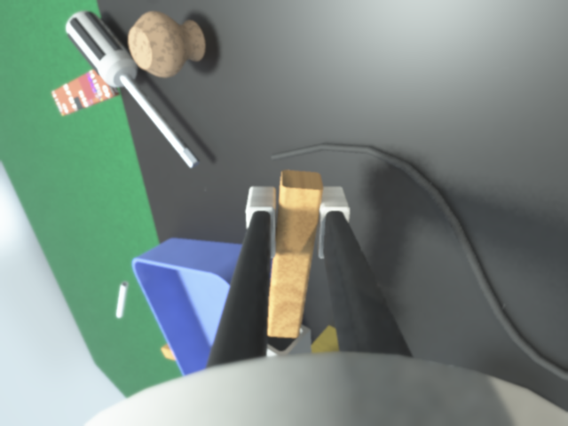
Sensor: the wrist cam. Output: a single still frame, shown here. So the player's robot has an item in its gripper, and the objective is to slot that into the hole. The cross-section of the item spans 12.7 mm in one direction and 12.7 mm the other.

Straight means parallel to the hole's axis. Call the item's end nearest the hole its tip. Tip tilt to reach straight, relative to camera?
2° toward the camera.
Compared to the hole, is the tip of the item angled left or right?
Left.
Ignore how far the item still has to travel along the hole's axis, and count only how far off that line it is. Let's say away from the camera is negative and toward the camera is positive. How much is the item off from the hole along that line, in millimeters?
-2.2 mm
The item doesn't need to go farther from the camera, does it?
No, it doesn't.
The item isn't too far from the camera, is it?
Yes, it is.
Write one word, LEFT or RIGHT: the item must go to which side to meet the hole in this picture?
LEFT
